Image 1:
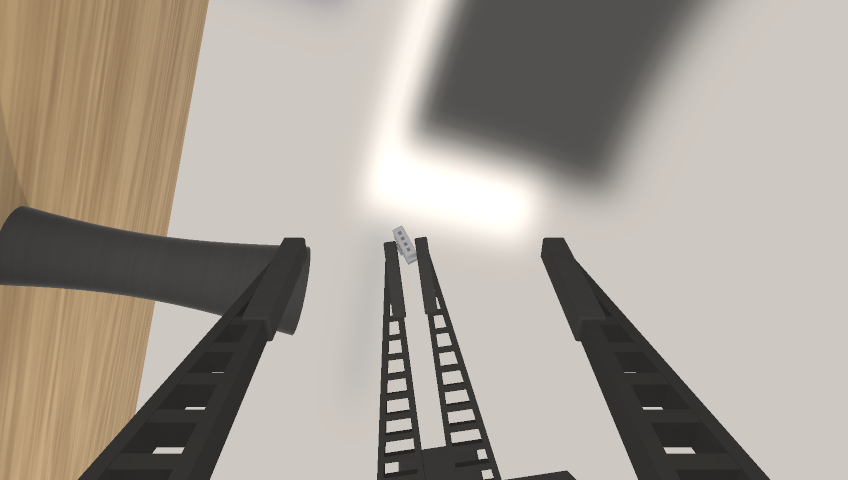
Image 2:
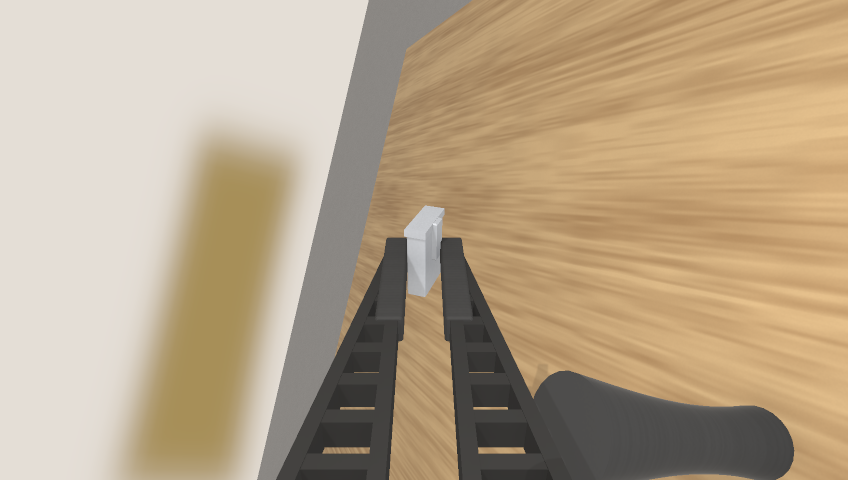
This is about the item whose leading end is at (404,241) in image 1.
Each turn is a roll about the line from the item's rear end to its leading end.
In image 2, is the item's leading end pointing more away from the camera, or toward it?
away

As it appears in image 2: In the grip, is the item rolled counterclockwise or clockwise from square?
clockwise

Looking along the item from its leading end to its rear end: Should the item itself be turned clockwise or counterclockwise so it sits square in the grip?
clockwise

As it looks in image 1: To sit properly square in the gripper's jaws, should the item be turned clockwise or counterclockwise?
clockwise
